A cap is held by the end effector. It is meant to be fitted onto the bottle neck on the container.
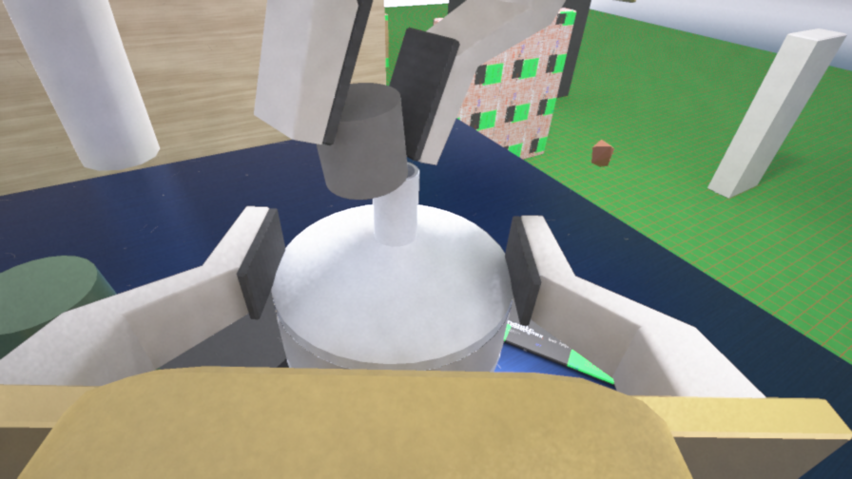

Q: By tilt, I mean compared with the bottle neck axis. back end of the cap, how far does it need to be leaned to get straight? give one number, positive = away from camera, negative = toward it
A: +5°

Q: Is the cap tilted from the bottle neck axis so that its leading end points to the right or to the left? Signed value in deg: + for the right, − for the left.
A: 6

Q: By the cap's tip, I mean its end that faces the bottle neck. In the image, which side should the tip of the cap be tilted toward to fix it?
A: Left

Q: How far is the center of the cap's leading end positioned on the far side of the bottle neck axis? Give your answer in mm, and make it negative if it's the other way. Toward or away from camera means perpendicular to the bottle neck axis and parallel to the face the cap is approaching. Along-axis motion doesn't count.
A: -5

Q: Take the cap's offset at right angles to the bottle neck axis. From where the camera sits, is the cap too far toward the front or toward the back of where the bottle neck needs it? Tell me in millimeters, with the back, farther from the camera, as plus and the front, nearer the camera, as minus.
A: -5 mm
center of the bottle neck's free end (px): x=395, y=170
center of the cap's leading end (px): x=367, y=176
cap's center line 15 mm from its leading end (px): x=354, y=105
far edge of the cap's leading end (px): x=367, y=155
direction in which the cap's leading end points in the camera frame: [0.06, 0.75, 0.66]
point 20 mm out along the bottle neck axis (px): x=395, y=73
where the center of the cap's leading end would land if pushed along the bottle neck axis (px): x=367, y=182
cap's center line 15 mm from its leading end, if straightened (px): x=364, y=102
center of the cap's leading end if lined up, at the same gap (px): x=395, y=164
